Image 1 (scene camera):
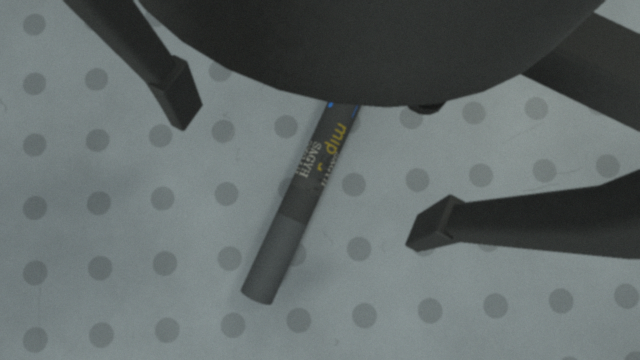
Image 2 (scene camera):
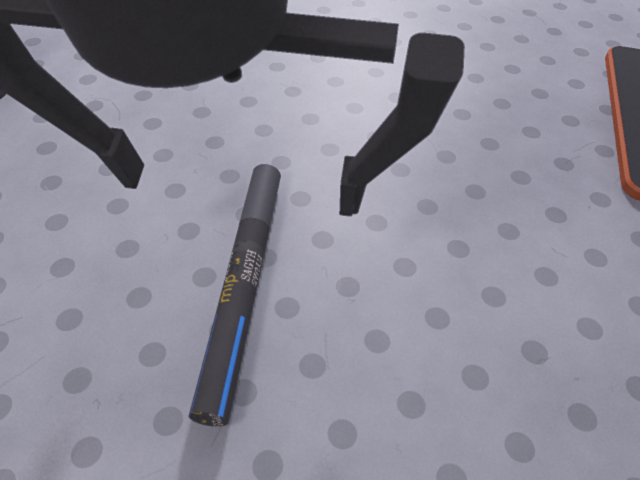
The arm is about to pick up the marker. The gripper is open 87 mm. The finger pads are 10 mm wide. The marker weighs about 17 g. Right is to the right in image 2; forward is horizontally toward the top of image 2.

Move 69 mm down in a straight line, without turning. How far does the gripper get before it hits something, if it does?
About 55 mm
